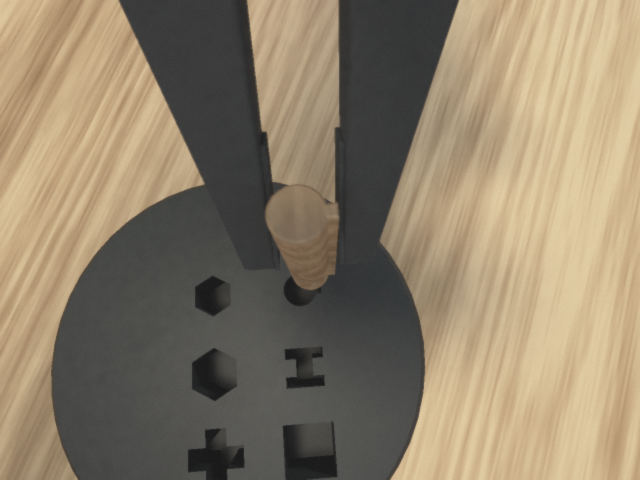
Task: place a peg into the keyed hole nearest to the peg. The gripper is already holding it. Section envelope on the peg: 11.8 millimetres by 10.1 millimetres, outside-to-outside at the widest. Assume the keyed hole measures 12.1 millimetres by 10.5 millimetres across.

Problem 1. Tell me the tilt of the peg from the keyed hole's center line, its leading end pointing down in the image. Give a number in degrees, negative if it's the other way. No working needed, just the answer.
4
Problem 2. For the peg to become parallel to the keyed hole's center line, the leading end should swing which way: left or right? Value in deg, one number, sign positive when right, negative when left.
-3
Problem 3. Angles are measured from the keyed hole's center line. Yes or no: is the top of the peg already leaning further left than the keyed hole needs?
yes
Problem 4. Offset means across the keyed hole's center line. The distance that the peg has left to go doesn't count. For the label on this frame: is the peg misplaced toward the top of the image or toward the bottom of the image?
Top
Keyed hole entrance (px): (299, 289)
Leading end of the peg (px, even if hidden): (310, 271)
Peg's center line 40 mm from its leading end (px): (300, 230)
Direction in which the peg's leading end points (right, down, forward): [0.03, 0.26, 0.96]
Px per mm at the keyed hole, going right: 3.1
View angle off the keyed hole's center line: 5°
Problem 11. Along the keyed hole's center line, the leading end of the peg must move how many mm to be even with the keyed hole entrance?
Can't tell exactly when looking along the axis: probably 13 to 27 mm. A look from the side would settle it.
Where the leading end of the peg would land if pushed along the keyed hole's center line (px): (310, 280)
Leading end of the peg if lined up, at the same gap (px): (297, 283)
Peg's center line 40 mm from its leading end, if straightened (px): (311, 243)
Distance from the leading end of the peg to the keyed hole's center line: 5 mm
